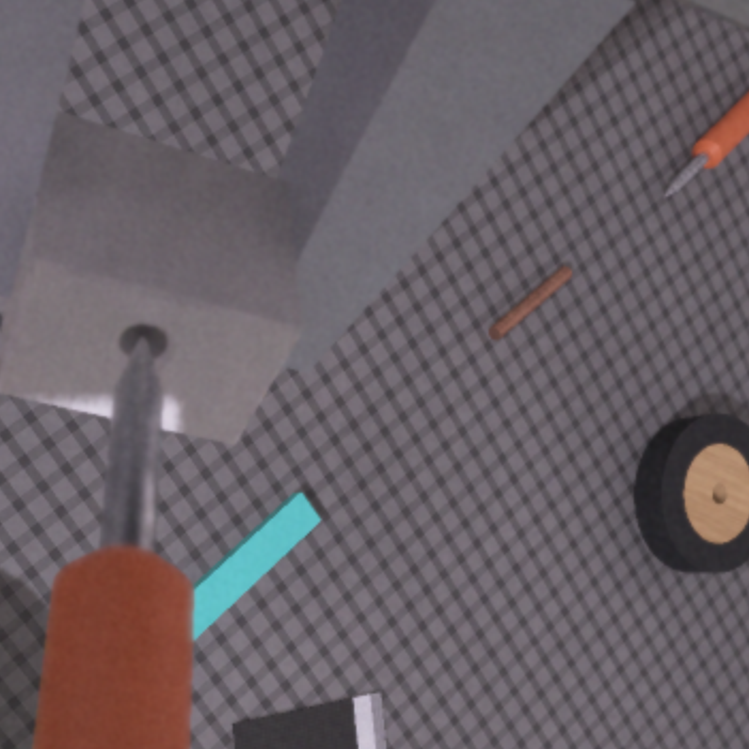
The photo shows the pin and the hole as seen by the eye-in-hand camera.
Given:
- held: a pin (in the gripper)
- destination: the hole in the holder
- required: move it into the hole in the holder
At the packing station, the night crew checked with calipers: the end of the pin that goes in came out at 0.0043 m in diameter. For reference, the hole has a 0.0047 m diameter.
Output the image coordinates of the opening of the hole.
[142, 349]
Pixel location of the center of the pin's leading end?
[142, 340]
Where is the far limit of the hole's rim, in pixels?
[142, 367]
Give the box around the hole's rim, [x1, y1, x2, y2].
[118, 330, 167, 367]
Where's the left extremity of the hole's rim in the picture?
[118, 348]
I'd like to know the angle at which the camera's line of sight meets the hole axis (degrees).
44°
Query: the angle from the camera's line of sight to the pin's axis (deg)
44°
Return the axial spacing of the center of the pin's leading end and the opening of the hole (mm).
3.0 mm
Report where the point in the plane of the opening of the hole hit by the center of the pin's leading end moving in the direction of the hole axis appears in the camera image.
[142, 317]
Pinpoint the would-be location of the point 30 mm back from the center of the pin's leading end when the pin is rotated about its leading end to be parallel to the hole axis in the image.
[142, 631]
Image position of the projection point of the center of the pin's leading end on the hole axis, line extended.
[142, 372]
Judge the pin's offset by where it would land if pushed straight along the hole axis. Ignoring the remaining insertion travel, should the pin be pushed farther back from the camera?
Yes.
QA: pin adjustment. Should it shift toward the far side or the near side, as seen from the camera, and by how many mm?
Far side, 4.0 mm
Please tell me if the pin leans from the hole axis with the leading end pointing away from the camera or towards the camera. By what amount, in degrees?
0°
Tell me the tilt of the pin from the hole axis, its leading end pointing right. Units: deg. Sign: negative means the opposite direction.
3
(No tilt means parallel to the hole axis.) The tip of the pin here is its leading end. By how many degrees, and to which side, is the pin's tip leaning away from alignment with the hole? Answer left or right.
3 degrees, right
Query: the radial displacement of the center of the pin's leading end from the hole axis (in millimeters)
4.0 mm
